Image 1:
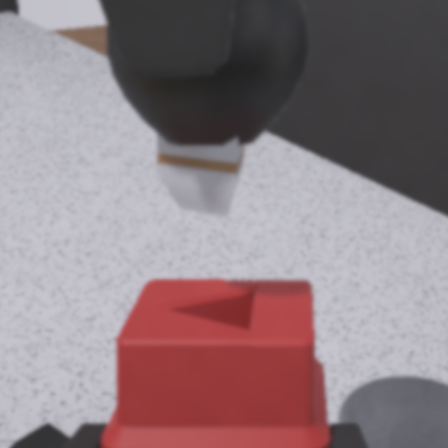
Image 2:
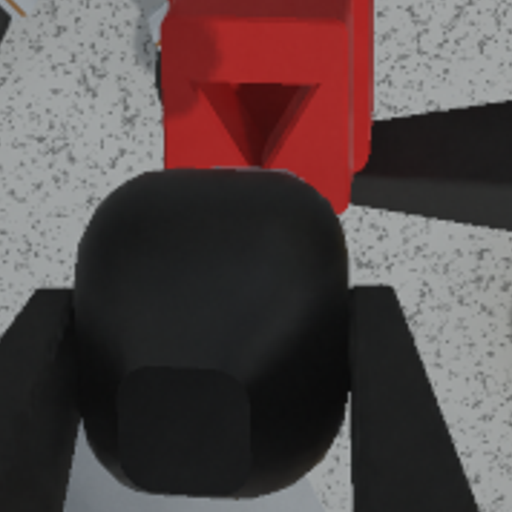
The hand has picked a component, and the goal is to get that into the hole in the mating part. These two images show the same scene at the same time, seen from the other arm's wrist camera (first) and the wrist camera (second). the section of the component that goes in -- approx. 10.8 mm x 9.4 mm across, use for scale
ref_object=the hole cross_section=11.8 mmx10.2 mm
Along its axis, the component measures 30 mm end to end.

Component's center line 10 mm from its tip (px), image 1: (212, 120)
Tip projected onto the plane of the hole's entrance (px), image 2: (268, 125)
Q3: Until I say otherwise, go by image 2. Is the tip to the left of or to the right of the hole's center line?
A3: Right
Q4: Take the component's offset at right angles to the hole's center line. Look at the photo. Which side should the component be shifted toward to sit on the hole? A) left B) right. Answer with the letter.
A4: A
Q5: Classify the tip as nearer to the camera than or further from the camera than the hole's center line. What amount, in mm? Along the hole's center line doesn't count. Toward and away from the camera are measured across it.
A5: 0 mm
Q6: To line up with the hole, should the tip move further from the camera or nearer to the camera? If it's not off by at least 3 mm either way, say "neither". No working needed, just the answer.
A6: neither
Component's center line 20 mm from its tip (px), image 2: (212, 329)
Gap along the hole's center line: 12 mm
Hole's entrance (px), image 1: (222, 306)
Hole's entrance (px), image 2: (254, 117)
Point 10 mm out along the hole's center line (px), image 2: (238, 168)
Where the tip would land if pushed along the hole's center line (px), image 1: (213, 311)
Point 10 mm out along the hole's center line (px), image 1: (222, 219)
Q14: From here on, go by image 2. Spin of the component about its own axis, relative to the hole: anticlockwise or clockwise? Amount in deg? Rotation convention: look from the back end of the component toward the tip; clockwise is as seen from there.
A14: 0°
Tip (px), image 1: (213, 209)
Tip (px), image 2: (251, 186)
